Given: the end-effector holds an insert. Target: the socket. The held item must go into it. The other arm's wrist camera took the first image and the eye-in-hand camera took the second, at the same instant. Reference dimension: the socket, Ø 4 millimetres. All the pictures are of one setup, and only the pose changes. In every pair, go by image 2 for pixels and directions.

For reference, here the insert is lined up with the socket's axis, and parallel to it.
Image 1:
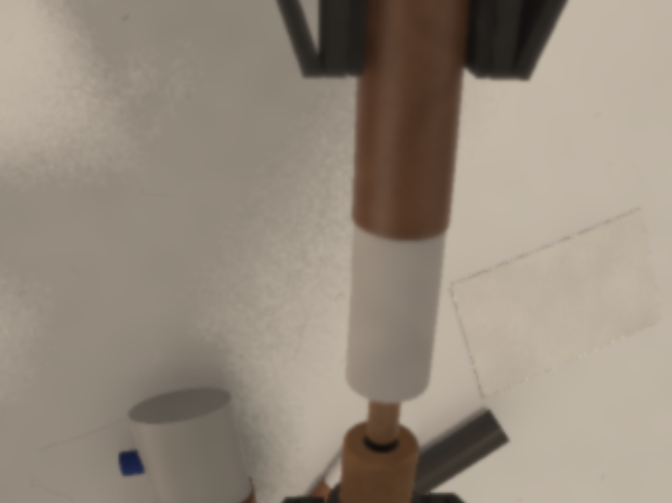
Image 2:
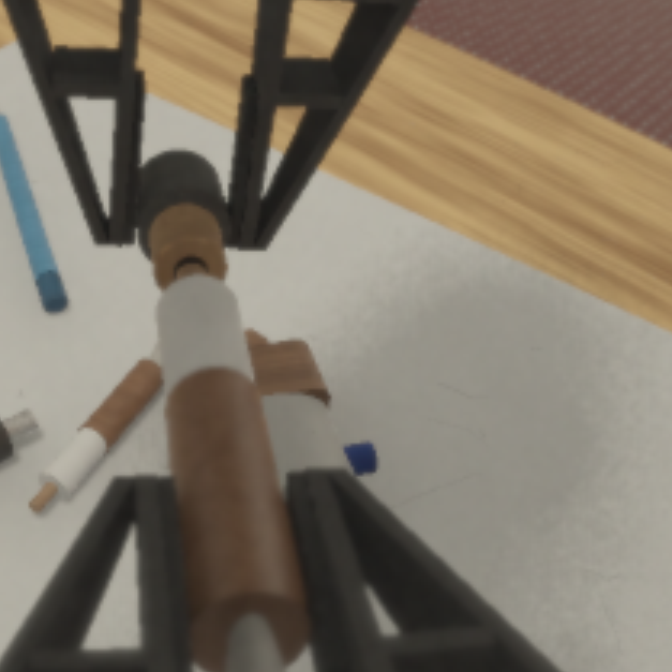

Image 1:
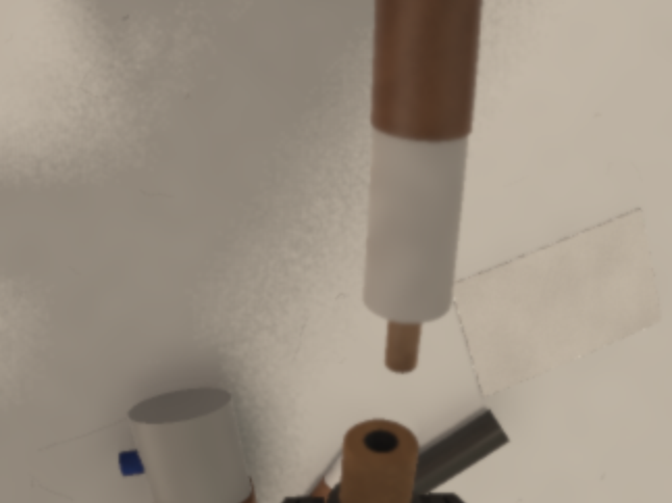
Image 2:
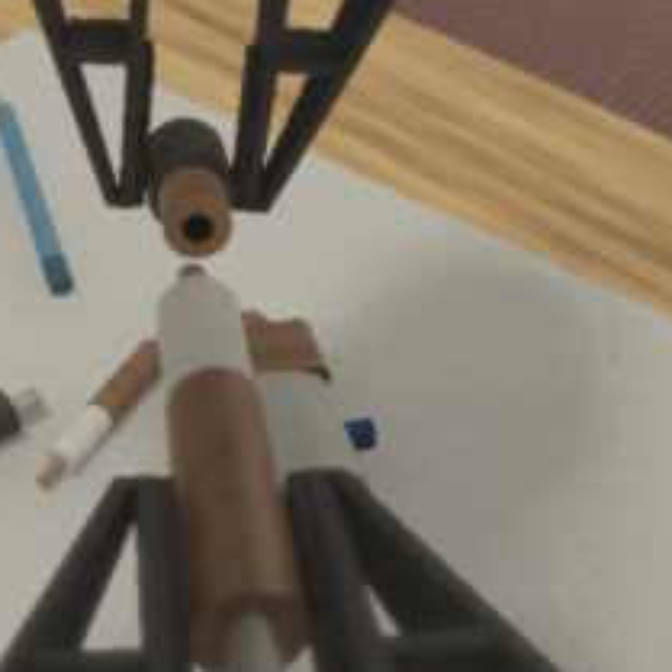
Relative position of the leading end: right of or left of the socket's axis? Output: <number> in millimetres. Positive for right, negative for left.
-1.7
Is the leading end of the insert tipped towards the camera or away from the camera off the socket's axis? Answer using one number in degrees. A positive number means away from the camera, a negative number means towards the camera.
0
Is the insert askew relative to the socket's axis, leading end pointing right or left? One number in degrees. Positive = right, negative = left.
0
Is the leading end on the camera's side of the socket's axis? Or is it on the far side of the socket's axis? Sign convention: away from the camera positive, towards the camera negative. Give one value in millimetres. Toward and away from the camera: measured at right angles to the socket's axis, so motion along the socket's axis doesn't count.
0.8
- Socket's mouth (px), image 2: (198, 228)
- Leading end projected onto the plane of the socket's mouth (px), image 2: (185, 237)

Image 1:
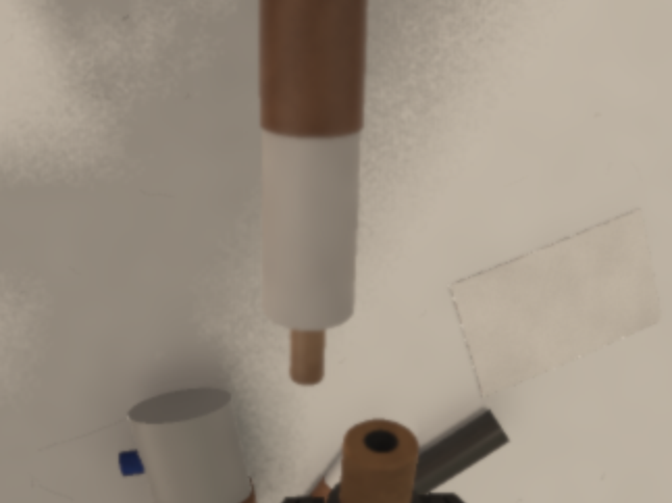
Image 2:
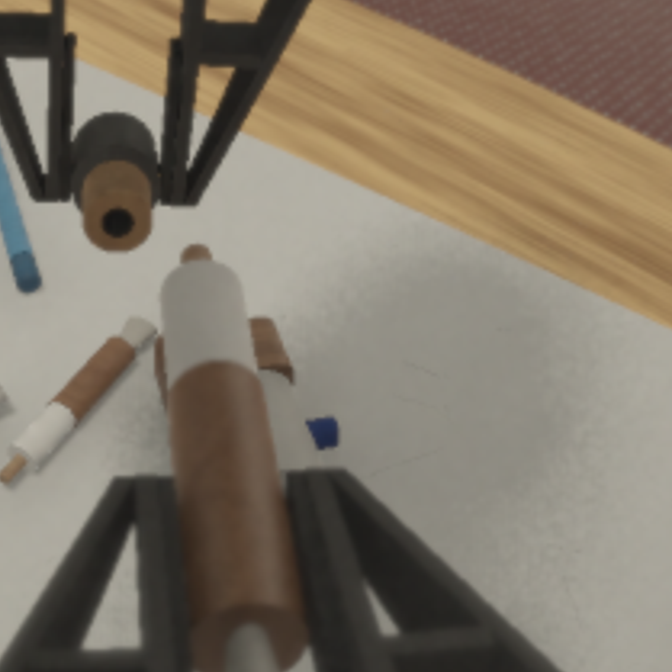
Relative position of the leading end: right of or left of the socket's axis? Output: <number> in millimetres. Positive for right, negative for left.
8.5
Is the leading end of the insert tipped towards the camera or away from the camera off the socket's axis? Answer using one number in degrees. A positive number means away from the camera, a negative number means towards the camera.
-3
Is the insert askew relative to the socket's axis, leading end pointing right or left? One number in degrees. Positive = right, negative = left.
1
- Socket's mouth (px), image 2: (117, 222)
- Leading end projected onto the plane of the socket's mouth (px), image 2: (189, 218)

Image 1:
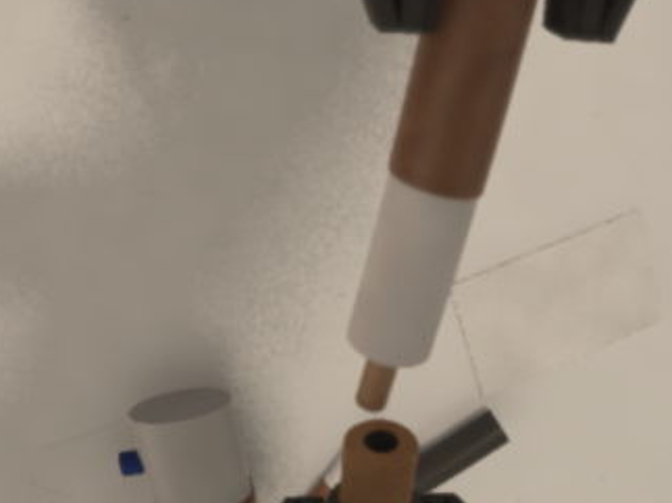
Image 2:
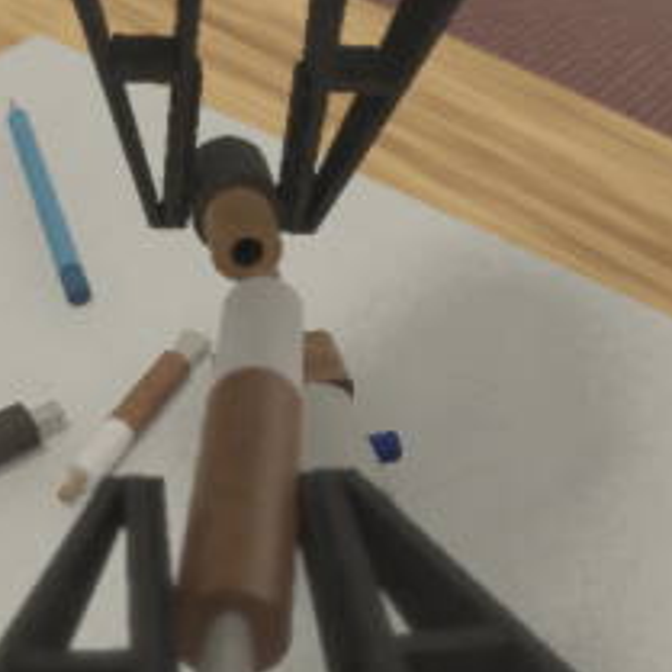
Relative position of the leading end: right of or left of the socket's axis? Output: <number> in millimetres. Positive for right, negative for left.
1.3
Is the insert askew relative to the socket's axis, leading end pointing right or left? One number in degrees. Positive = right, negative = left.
10
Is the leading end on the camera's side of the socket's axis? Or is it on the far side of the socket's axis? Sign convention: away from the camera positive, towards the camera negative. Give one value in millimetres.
0.9
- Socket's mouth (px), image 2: (247, 252)
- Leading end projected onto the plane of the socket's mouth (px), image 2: (260, 255)

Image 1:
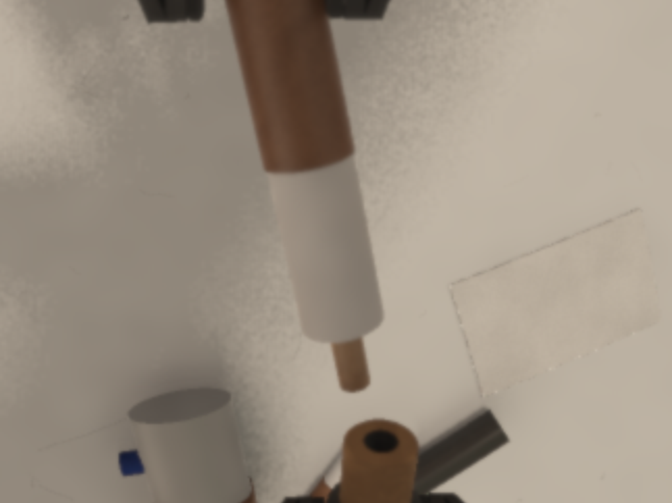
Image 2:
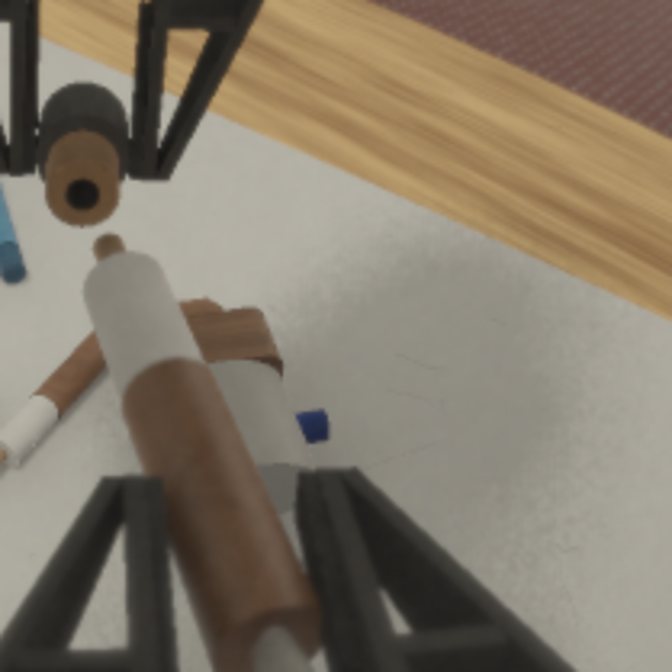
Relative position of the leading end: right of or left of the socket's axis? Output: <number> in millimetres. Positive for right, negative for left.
2.7
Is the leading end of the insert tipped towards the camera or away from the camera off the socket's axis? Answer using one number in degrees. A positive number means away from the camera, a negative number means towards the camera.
-6
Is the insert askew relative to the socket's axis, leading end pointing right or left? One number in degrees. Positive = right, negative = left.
-12
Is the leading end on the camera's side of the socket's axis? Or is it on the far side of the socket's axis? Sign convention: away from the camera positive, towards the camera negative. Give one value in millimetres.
3.7
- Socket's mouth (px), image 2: (82, 195)
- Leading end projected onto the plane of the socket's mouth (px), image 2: (106, 224)
